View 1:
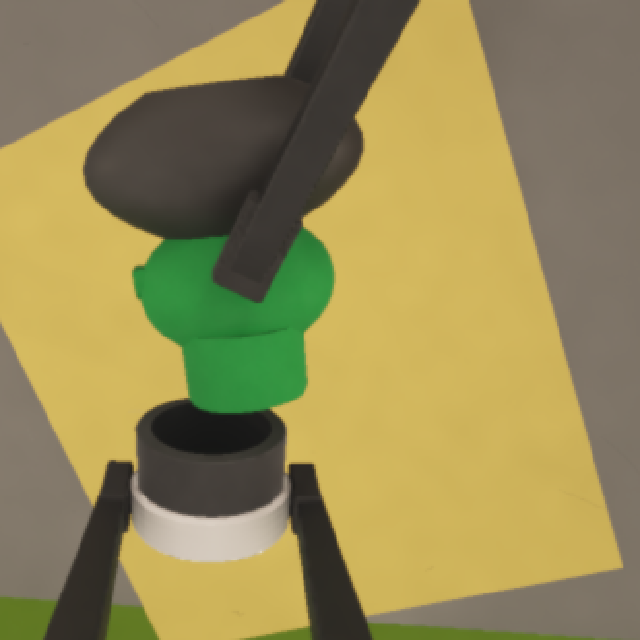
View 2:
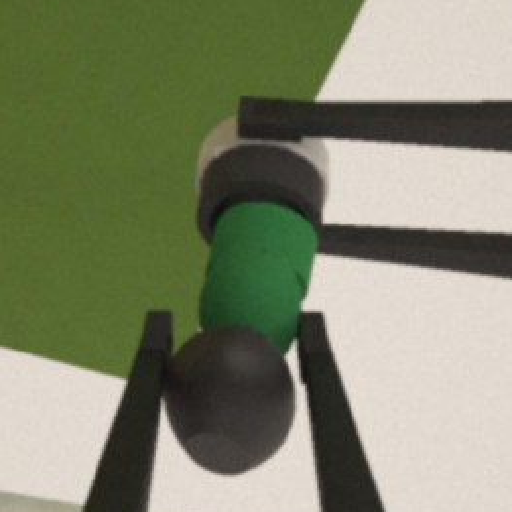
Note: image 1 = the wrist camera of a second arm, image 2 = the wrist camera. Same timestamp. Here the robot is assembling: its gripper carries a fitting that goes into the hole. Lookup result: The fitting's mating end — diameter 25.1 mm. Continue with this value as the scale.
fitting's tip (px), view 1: [248, 393]
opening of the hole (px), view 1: [211, 426]
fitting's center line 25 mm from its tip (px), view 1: [235, 272]
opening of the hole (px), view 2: [258, 226]
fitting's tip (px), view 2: [267, 232]
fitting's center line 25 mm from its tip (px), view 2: [248, 320]
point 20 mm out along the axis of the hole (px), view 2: [253, 286]
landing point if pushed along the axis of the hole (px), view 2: [269, 206]
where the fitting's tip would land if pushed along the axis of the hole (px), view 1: [247, 432]
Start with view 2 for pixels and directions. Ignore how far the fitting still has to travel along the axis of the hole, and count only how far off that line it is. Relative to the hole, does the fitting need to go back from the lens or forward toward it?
Back from the lens, 7.8 mm.
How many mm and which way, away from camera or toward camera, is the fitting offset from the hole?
7.8 mm toward the camera.
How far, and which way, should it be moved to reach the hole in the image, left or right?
2.3 mm left
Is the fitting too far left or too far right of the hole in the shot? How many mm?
Right, 2.3 mm
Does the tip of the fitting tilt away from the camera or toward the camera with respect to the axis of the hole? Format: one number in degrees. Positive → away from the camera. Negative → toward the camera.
-8
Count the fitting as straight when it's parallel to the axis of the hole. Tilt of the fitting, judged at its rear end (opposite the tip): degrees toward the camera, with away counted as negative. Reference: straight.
-8°
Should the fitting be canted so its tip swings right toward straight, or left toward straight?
Left
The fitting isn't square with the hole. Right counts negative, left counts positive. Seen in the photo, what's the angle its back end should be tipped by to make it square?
-6°
